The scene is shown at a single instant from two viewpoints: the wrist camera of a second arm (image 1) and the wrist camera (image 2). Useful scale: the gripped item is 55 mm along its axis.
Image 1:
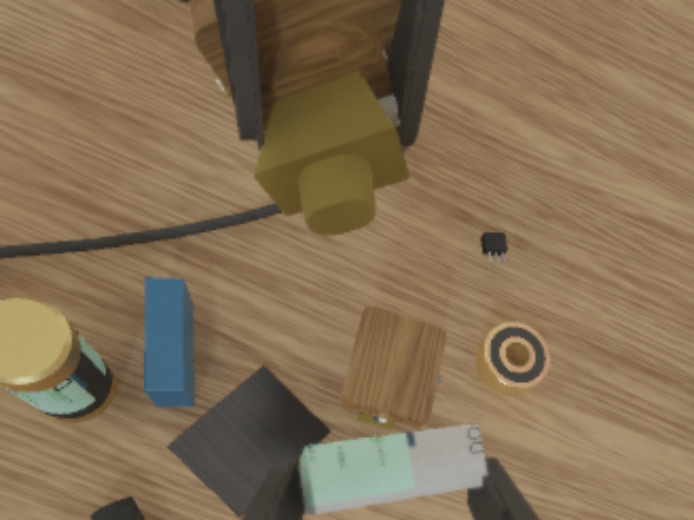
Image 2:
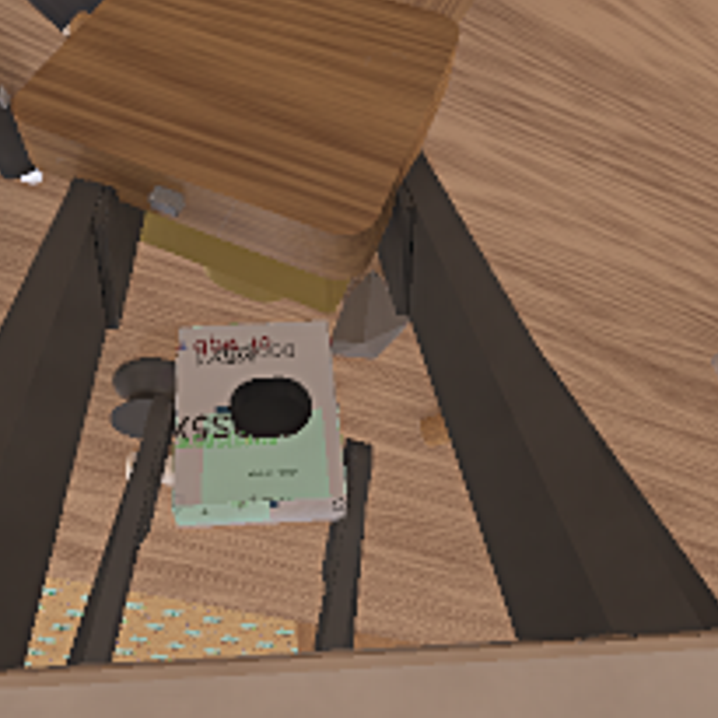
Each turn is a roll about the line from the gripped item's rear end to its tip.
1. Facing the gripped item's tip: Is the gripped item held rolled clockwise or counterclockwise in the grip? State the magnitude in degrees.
Counterclockwise, 27°

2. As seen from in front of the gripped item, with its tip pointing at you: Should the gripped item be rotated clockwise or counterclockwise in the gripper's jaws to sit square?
Clockwise

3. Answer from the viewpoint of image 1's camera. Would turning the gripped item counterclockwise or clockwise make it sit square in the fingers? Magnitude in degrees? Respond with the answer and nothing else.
Clockwise, 27°
